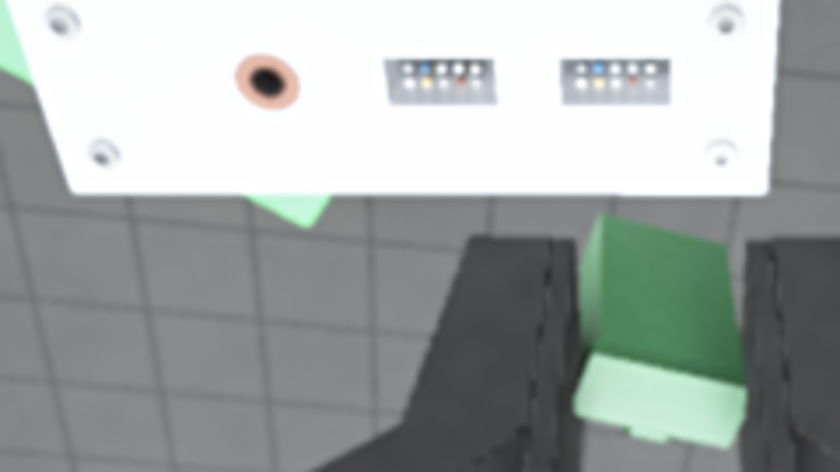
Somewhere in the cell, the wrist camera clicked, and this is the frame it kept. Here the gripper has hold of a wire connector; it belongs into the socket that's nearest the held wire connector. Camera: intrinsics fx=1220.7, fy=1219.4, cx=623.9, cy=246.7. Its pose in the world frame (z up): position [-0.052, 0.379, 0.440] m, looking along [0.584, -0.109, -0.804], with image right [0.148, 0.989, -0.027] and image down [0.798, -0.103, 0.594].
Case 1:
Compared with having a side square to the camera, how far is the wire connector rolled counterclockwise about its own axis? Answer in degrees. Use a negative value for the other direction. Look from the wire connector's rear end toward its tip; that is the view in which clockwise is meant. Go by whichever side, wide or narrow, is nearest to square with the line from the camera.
-21.4
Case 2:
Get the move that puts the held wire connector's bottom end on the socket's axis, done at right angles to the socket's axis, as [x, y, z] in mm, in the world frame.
[-3.9, -4.2, 0.0]
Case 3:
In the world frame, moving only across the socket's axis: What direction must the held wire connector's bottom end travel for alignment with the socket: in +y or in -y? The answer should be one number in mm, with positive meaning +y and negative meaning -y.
-4.2
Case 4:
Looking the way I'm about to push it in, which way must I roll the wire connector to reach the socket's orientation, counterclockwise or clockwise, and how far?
Counterclockwise, 18.6°.
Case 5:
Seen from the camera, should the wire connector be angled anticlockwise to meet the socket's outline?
Yes
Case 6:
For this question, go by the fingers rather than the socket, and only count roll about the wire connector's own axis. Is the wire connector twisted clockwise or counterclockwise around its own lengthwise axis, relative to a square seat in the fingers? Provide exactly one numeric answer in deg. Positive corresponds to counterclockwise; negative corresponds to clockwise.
-18.6
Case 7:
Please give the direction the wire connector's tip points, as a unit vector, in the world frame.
[-0.01, -0.04, -1.00]
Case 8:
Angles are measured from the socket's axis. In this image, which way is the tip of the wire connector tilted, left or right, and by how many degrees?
Left, 2.5 degrees
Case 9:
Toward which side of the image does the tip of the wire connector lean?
Left
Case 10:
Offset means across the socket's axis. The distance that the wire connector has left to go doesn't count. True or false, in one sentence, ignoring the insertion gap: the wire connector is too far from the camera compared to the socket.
True, it is too far from the camera.
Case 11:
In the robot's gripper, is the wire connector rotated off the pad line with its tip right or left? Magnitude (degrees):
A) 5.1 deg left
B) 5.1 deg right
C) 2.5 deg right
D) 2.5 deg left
D
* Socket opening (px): (615, 82)
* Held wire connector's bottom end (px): (653, 252)
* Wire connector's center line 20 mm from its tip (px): (661, 390)
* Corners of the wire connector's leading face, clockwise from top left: (600, 210), (726, 242), (703, 291), (581, 262)
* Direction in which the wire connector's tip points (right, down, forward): [-0.02, -0.59, 0.81]
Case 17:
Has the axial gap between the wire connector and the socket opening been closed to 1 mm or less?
No
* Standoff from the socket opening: 28.8 mm
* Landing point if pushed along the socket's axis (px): (655, 107)
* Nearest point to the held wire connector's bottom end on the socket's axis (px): (605, 225)
